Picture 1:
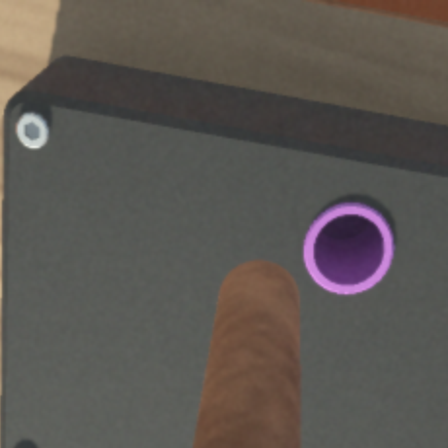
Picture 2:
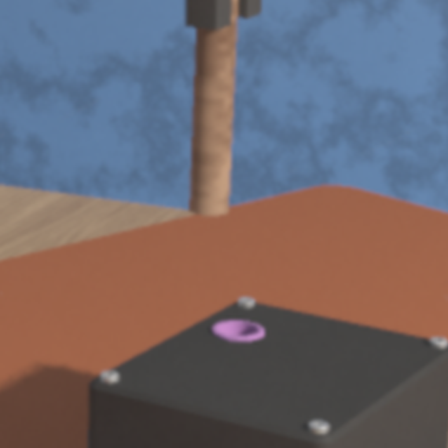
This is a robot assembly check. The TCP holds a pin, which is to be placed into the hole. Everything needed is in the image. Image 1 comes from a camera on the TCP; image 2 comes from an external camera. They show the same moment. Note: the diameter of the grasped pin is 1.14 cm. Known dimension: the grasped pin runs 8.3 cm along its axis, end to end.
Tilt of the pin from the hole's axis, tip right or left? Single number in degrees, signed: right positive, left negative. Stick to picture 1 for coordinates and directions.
0

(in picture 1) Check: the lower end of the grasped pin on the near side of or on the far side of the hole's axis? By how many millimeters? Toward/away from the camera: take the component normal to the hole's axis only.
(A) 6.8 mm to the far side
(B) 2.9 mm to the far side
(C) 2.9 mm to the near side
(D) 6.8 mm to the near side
D

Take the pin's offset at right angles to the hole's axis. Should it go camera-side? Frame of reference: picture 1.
No.
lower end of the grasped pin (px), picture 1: [259, 300]
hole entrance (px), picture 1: [348, 250]
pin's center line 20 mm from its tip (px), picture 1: [254, 360]
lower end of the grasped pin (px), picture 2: [208, 210]
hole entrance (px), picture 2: [238, 328]
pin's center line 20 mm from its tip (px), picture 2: [211, 141]
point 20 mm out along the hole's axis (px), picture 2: [241, 265]
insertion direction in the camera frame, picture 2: [-0.02, 0.93, 0.37]
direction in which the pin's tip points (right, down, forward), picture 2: [-0.02, 0.93, 0.37]
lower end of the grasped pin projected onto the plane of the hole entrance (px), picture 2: [203, 340]
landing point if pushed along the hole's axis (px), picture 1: [266, 216]

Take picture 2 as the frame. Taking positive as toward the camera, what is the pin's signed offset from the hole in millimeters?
+12.0 mm

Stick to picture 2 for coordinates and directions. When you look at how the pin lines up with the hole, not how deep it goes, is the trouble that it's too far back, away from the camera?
No

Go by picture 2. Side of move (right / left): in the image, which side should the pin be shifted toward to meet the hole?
Right
